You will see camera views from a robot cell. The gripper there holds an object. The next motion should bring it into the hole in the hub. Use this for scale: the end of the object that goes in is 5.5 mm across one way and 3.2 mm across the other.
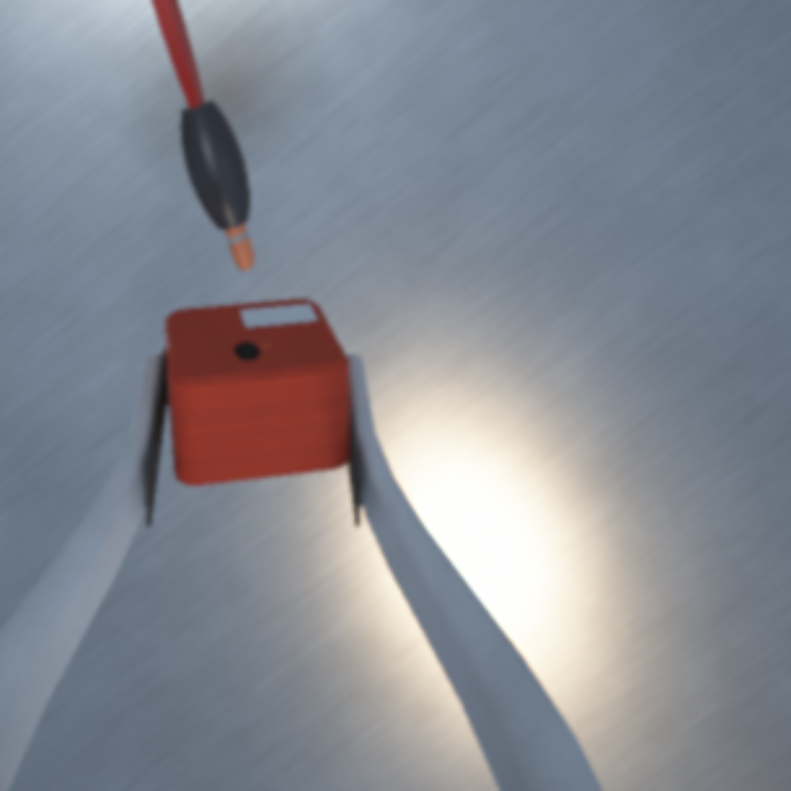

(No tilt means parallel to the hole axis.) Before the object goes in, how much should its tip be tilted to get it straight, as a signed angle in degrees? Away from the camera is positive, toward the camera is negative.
+5°

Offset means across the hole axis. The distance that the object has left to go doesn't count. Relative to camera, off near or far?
Far

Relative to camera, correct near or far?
Near

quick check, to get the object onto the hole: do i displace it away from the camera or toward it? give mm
toward the camera, 2.2 mm

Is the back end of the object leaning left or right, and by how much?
Left, 15°

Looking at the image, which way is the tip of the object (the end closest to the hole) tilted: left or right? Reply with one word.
right
